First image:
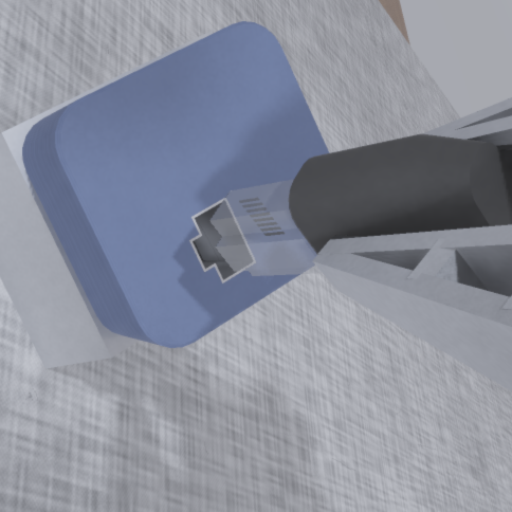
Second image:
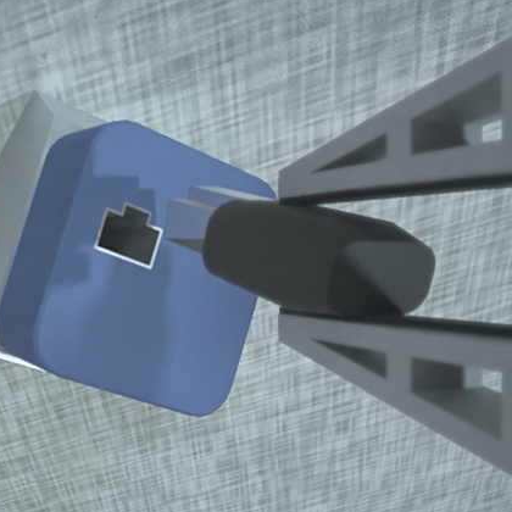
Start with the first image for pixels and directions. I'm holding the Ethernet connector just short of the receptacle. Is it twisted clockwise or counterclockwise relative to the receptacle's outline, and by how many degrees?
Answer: Counterclockwise, 18 degrees.

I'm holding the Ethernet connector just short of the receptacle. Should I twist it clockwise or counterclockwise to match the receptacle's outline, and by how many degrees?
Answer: Clockwise, 18 degrees.

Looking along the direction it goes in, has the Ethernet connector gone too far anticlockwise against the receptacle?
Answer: Yes

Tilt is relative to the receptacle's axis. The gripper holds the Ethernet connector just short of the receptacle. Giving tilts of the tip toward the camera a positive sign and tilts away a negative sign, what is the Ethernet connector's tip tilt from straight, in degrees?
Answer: +13°

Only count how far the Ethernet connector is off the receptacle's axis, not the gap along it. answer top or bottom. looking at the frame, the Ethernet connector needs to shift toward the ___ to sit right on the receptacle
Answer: bottom

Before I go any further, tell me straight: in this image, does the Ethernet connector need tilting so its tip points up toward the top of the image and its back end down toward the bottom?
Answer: Yes

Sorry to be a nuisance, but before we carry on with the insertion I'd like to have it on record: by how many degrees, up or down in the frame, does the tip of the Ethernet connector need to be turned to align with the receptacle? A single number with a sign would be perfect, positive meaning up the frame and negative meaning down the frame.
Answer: +3°

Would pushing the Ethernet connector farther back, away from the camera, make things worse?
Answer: No

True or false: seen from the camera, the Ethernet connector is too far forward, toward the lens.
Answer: True

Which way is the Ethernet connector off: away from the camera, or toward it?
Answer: toward
